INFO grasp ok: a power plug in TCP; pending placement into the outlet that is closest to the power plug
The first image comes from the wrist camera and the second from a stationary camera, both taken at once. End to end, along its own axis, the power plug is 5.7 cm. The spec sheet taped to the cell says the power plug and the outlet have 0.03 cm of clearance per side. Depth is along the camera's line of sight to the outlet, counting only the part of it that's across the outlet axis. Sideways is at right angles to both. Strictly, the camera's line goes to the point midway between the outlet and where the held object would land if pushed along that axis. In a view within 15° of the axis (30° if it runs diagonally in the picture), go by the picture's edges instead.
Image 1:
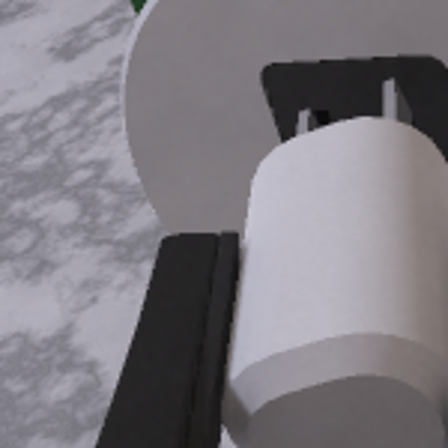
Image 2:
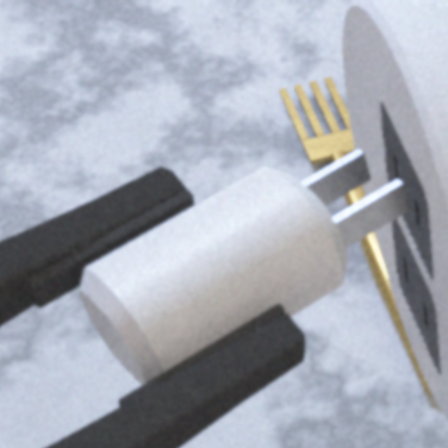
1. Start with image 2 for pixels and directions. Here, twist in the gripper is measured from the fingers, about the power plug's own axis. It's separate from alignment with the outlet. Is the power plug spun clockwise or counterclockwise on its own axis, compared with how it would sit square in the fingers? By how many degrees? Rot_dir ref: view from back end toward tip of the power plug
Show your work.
Across its tip, its midline runs from (381, 164) to (389, 192)
Square in the fingers, that would run from (385, 168) to (385, 188)
So it's rolled about 23° counterclockwise
Answer: counterclockwise, 23°
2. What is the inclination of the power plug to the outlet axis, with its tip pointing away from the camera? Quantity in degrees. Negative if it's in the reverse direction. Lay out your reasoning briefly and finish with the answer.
If it were straight, the power plug would be seen about 80° from end-on
It's seen about 70° from end-on
Its back end leans 80 - 70 = 10° closer to the camera, so its tip points farther from the camera
Answer: 10
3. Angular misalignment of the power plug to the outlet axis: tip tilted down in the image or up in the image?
up
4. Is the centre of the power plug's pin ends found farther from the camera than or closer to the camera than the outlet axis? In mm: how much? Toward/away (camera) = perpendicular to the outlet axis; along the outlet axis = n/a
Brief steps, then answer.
Image 2: tip at (385, 178), outlet at (406, 191)
Image 1: tip at (355, 111), outlet at (367, 129)
Let g be the gap along the axis, d the offset away from image 2's camera, and s the offset downward in image 2
s ≈ -3.2 mm
In image 2 it looks 3.1 mm out along the axis: 0.98 g + 0.18 d = 3.1
In image 1 it looks -1.3 mm out along the axis: 0.65 g + 0.76 d + 0.09 s = -1.3
Solving: g = 4.0 mm, d = -4.8 mm
Answer: closer, 4.8 mm
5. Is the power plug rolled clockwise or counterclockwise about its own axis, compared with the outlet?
counterclockwise
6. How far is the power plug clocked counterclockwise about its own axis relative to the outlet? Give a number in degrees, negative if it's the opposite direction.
8
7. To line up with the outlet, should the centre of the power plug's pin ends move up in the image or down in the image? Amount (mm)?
down, 3.2 mm
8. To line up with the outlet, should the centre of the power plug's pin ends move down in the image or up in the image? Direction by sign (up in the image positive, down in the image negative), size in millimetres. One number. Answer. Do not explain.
-3.2
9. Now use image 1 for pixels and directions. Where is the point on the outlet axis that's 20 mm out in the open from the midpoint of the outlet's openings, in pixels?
(317, 215)
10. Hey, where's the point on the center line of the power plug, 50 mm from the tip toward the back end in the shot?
(347, 382)
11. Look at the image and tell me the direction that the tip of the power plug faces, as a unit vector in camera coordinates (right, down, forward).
[0.00, -0.64, 0.77]
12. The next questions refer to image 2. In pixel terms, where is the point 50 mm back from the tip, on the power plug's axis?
(148, 317)
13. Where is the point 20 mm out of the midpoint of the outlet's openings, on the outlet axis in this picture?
(302, 218)
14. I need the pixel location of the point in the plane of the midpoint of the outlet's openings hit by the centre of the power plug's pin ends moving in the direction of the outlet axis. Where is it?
(406, 173)
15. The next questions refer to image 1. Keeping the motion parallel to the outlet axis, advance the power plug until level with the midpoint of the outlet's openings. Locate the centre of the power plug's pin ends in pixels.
(365, 95)
